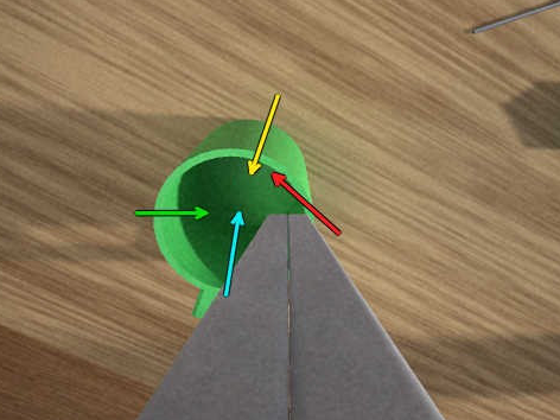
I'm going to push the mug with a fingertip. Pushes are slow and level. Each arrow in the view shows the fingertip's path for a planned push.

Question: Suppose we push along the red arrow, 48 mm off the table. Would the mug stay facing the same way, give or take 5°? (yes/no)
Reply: no
